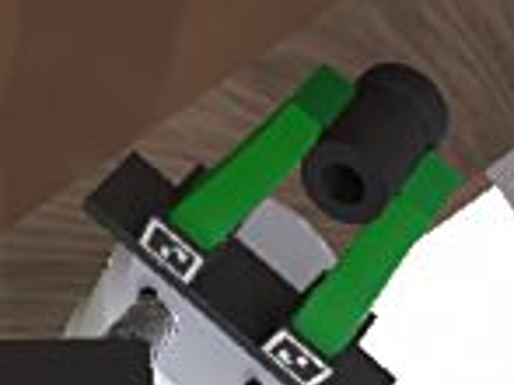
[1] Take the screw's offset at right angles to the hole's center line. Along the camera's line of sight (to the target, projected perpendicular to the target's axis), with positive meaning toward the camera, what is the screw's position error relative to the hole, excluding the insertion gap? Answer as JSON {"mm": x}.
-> {"mm": -2.9}
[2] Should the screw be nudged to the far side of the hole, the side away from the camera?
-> No
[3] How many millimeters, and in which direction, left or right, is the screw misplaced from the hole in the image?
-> 8.6 mm, left
